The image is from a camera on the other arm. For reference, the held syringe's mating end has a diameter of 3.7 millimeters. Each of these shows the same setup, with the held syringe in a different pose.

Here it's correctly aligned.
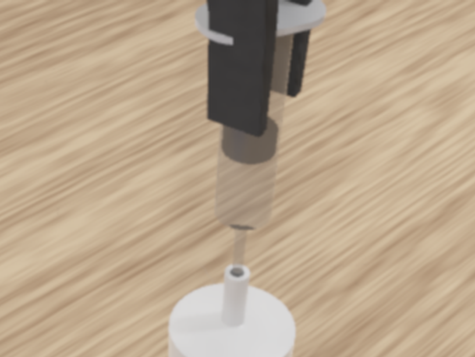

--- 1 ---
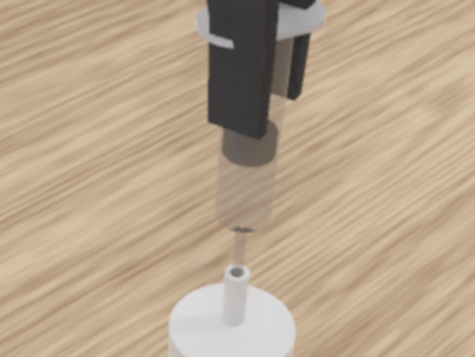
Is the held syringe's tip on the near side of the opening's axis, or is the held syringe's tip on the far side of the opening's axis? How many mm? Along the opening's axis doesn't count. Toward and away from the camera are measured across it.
0.0 mm
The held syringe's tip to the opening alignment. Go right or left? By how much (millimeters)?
0.1 mm left
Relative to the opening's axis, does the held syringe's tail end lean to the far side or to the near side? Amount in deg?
0°
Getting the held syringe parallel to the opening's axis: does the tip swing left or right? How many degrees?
0°

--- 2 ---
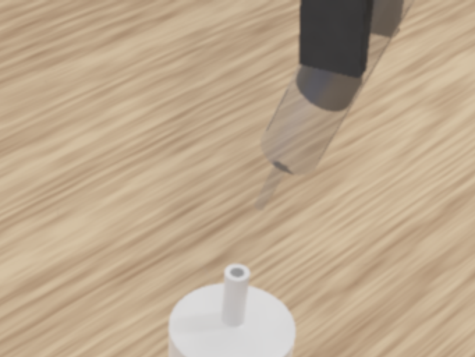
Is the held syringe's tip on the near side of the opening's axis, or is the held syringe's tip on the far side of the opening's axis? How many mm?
2.2 mm to the near side
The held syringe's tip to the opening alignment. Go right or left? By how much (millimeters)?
4.2 mm left
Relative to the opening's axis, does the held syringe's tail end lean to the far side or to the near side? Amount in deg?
8° to the near side
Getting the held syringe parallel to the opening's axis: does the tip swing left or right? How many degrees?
17° right
